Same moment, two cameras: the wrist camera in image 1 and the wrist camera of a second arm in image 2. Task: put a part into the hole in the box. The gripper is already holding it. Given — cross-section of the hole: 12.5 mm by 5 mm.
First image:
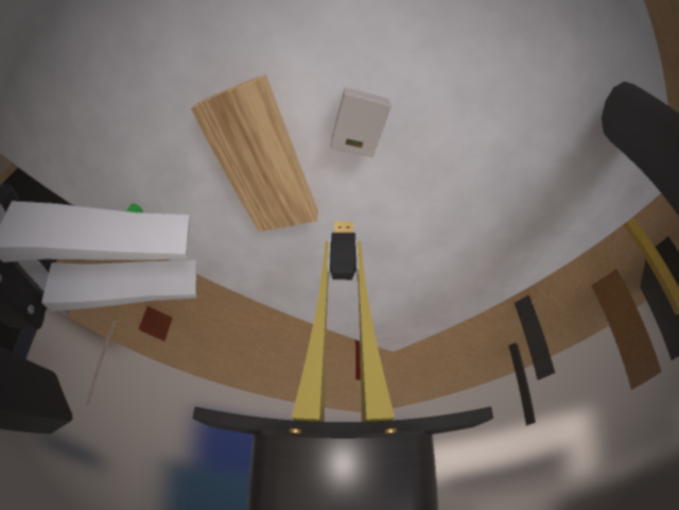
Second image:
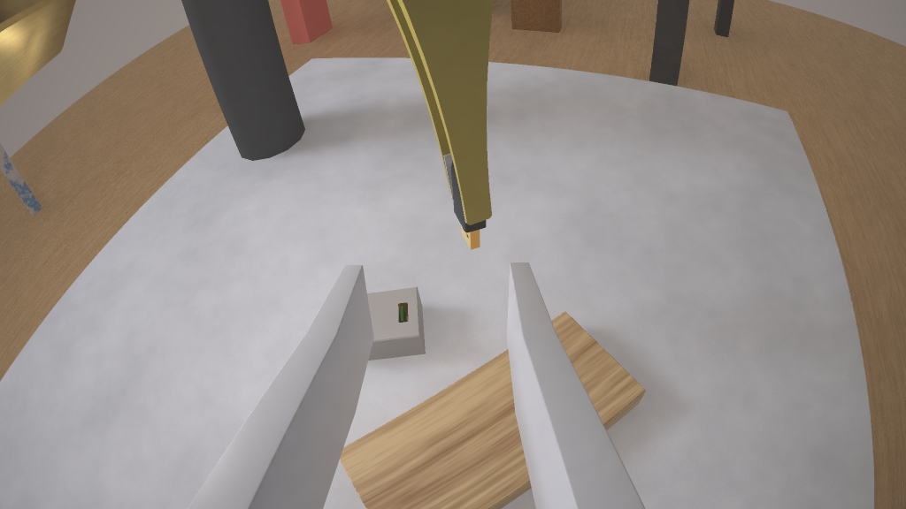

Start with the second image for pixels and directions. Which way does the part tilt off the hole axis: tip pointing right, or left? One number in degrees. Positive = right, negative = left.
-3
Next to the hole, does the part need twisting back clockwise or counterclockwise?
clockwise
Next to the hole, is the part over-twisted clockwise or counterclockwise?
counterclockwise
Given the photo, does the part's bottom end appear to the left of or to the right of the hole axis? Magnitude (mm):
right, 38.4 mm
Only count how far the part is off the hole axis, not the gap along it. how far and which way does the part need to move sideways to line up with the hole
38.4 mm left
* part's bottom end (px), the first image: (343, 223)
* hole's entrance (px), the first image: (354, 143)
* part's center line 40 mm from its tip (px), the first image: (342, 273)
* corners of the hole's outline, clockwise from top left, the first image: (346, 138), (363, 142), (361, 148), (344, 144)
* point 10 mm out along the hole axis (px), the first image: (354, 149)
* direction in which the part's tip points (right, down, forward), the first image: [0.02, -0.77, 0.63]
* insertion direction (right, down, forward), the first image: [0.01, -0.74, 0.67]
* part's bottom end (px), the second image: (470, 239)
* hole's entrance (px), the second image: (403, 312)
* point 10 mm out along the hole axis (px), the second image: (399, 300)
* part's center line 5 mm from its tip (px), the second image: (470, 231)
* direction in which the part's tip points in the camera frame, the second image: [0.05, 0.69, 0.72]
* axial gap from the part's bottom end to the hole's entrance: 43.0 mm
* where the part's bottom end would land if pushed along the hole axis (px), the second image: (476, 298)
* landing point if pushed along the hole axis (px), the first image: (344, 186)
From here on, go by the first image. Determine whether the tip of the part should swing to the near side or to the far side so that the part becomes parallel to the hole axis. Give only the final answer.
far side
